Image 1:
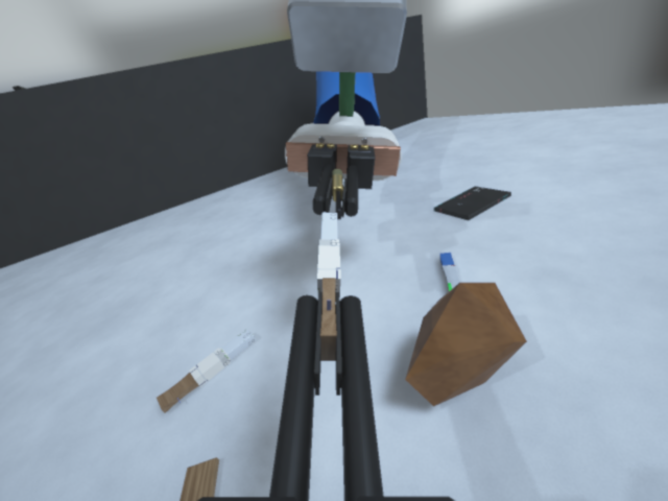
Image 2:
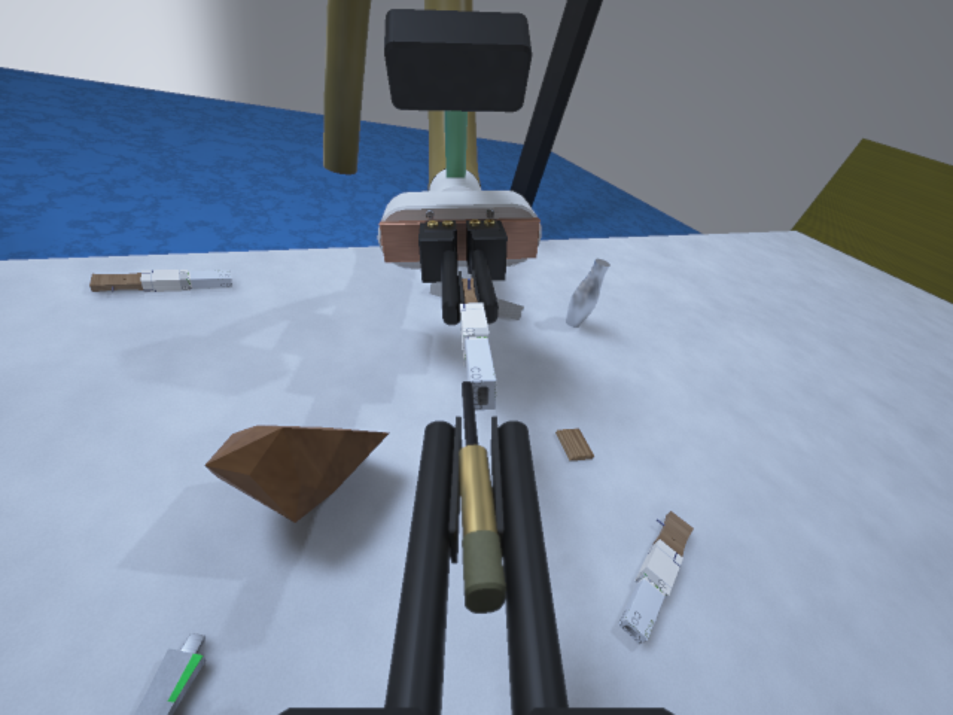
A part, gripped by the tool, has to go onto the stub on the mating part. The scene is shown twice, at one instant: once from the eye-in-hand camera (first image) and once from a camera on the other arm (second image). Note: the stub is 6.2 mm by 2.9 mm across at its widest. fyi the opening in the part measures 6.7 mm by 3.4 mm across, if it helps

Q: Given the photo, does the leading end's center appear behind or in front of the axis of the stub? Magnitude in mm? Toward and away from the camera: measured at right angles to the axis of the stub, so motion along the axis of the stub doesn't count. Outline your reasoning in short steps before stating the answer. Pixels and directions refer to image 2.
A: Image 2: leading end at [483, 396], stub at [466, 388]
Image 1: leading end at [329, 221], stub at [338, 215]
Let g be the gap along the axis, d the offset away from image 2's camera, and s the offset to the right in image 2
s ≈ 4.4 mm
In image 2 it looks -2.6 mm out along the axis: 0.64 g - 0.77 d + 0.02 s = -2.6
In image 1 it looks 3.0 mm out along the axis: 0.47 g + 0.87 d - 0.13 s = 3.0
Solving: g = 0.4 mm, d = 3.9 mm
=> 3.9 mm behind
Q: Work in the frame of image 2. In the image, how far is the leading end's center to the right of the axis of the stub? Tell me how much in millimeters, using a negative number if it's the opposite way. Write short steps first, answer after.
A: Leading end at [483, 396], stub at [466, 388]
Gap along the axis ≈ 0.4 mm
Pushed straight on, it lands at [483, 397]
Its miss has a component of 15.6 px to the right
Scale that way ≈ 3.57 px/mm
Offset = 15.6 / 3.57 = 4.4 mm
=> 4.4
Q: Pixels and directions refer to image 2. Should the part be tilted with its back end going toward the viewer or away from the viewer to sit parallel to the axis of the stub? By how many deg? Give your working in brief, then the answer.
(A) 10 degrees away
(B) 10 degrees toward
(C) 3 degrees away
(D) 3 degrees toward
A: Leading end at [483, 396]
50 mm back along its center line: [471, 316]
If it were straight, that would be at [471, 311]
The difference has a component of 5.4 px away from the viewer
At about 2.26 px/mm, that's 5.4 / 2.26 = 2.4 mm
Its back end leans asin(2.4 / 50) = 3° that way, so its leading end points toward the viewer
=> D
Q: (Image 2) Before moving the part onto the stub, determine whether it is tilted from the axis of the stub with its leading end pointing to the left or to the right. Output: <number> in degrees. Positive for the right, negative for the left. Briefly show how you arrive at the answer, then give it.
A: Leading end at [483, 396]
50 mm back along its center line: [471, 316]
If it were straight, that would be at [471, 311]
The difference has a component of 1.0 px to the left
At about 2.57 px/mm, that's 1.0 / 2.57 = 0.4 mm
Its back end leans asin(0.4 / 50) = 0° that way
=> 0
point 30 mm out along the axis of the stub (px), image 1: [340, 249]
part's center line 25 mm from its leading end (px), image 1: [329, 251]
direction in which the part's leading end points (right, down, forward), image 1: [-0.01, -0.62, 0.79]
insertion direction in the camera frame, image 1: [-0.01, -0.58, 0.82]
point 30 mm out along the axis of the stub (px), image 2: [461, 331]
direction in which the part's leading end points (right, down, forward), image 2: [0.08, 0.54, -0.84]
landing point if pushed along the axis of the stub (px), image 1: [329, 221]
